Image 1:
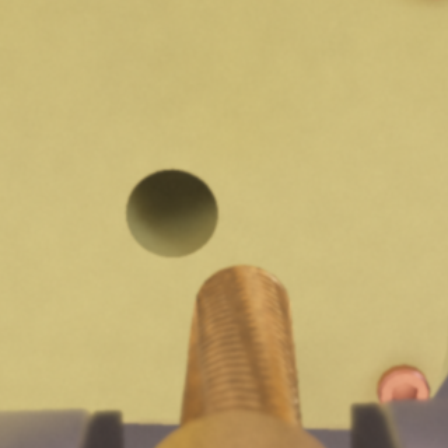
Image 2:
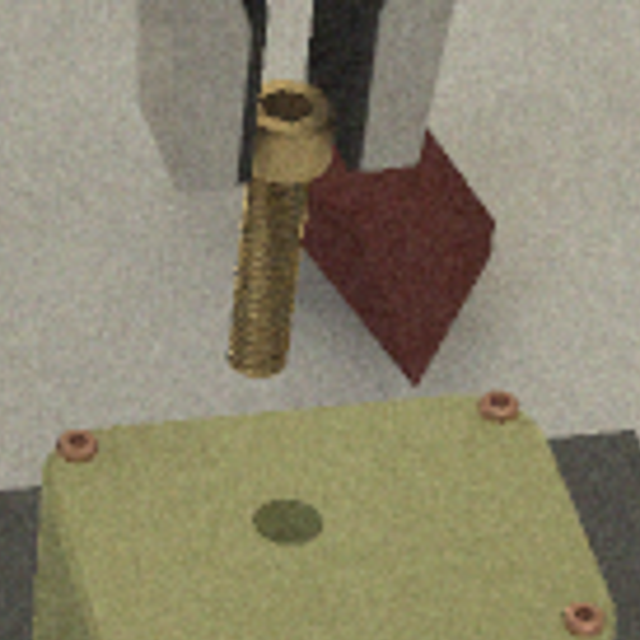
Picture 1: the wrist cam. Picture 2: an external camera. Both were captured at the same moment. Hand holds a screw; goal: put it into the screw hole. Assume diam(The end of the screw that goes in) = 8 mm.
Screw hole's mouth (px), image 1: (172, 213)
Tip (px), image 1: (241, 308)
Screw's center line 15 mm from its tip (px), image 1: (241, 386)
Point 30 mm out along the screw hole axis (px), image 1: (158, 323)
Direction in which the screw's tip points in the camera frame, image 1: [0.00, -0.29, 0.96]
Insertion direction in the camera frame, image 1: [-0.02, -0.29, 0.96]
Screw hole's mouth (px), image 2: (288, 521)
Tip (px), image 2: (256, 360)
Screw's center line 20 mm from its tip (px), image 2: (271, 232)
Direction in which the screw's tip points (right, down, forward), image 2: [-0.06, 0.66, 0.75]
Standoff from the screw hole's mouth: 28 mm
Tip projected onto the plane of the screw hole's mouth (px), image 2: (240, 530)
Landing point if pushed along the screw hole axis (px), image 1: (237, 209)
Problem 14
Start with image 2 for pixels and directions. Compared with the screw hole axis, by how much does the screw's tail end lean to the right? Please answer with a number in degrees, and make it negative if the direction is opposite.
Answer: 1
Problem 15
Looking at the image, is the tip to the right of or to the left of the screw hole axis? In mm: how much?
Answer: 6 mm left
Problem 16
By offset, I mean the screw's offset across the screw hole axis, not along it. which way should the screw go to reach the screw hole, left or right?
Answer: right
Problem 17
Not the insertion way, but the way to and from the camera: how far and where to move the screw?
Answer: 3 mm farther from the camera
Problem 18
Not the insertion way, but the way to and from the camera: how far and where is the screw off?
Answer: 3 mm too close to the camera
